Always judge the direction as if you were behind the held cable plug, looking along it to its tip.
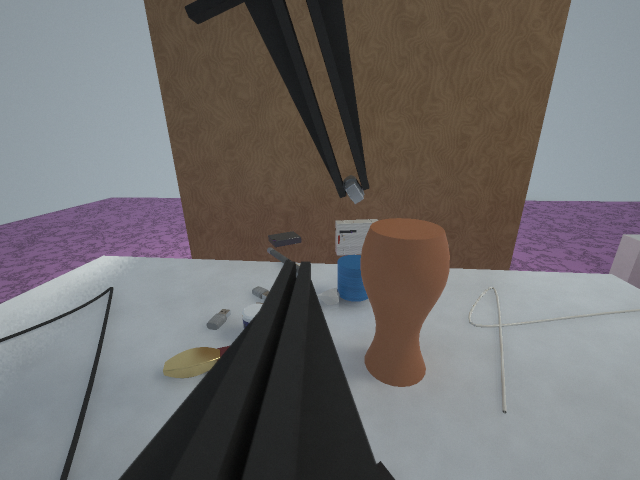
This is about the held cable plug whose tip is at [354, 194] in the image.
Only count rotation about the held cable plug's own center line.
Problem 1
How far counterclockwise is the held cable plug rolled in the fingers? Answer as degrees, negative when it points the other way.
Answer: -15
